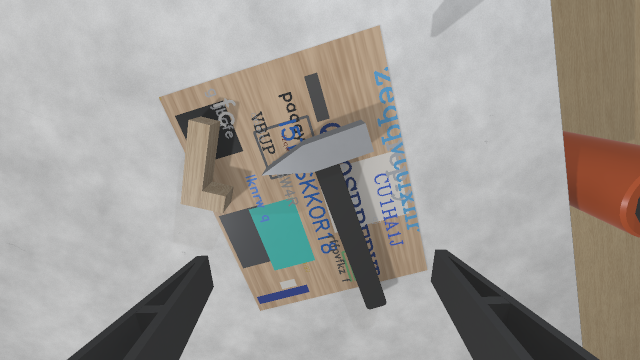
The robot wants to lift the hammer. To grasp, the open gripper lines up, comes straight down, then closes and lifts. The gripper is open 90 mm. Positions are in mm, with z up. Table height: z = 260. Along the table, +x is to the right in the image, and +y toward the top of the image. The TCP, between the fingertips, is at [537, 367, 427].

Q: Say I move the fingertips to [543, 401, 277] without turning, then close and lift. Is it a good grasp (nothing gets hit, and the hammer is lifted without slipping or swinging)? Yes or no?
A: No

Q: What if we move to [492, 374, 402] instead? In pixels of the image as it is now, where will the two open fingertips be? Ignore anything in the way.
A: [133, 226] and [319, 221]

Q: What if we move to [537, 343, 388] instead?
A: [242, 262] and [399, 258]
